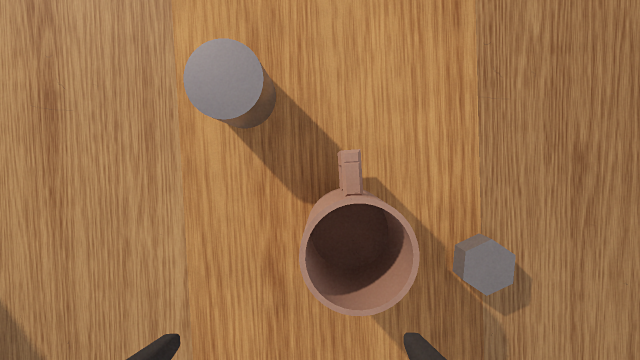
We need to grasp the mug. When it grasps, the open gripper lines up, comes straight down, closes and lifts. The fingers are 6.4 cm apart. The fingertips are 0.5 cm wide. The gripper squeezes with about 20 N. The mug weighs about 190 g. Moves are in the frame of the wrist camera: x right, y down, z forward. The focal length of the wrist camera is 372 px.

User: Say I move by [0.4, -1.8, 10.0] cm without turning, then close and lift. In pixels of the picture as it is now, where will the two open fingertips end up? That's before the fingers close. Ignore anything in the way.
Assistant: [255, 230] and [370, 229]

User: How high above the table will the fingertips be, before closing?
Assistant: 9.4 cm

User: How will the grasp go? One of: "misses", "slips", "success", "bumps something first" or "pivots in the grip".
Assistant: misses

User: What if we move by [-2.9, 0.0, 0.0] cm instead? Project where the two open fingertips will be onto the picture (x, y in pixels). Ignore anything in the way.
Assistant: [80, 340] and [303, 339]
